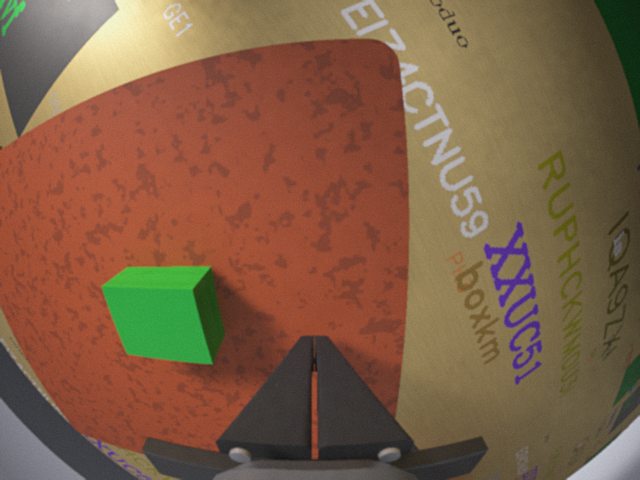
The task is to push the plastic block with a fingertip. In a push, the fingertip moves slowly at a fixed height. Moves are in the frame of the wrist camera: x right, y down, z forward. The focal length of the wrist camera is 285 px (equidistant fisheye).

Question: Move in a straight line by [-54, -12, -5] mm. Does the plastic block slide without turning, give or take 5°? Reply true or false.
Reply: true

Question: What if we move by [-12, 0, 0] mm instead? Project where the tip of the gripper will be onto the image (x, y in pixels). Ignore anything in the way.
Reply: [288, 339]

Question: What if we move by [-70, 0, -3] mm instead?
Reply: [168, 332]
